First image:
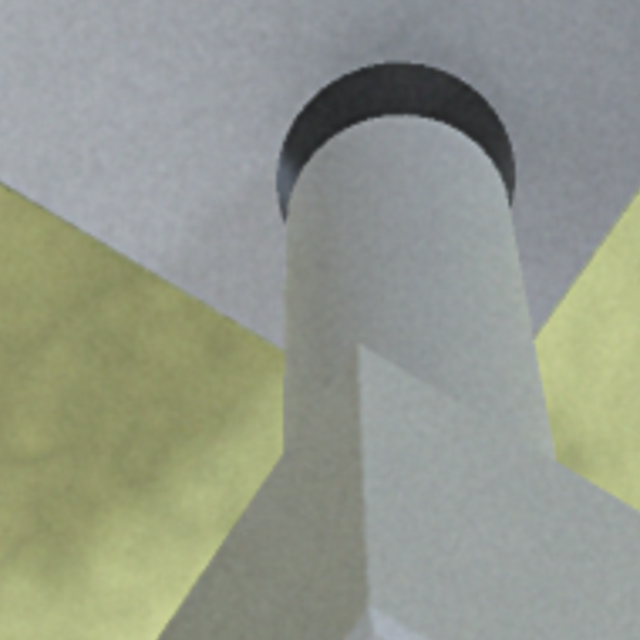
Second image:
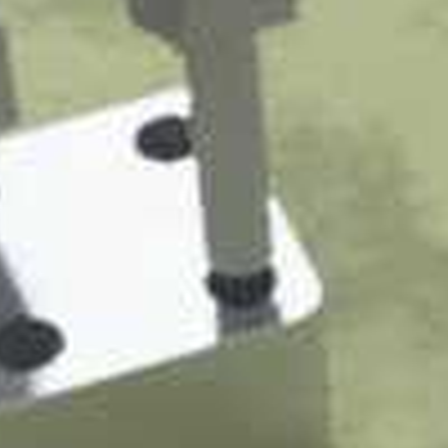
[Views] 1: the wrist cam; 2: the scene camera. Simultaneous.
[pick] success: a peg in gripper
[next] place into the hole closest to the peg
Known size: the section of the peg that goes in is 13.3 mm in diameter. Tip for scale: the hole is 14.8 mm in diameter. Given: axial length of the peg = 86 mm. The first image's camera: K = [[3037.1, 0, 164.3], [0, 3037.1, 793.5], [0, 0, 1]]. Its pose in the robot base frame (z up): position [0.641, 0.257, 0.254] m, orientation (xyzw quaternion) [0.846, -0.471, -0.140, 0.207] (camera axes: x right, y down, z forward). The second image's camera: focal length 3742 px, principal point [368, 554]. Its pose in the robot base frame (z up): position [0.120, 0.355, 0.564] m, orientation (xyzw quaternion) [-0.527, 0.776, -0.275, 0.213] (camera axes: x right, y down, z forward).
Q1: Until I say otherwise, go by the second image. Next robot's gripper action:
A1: It's lined up and straight, so slide it straight in.
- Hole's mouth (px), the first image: [395, 180]
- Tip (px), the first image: [398, 225]
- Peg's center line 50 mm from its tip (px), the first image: [427, 579]
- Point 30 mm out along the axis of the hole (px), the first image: [409, 353]
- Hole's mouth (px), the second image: [241, 280]
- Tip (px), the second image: [239, 250]
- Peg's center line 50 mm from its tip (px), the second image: [220, 46]
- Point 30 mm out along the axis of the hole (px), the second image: [230, 162]
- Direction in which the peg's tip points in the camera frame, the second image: [0.04, 0.65, 0.76]
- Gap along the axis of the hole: 8.0 mm
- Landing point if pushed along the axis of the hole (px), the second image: [241, 281]
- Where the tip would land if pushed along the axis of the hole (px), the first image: [395, 183]
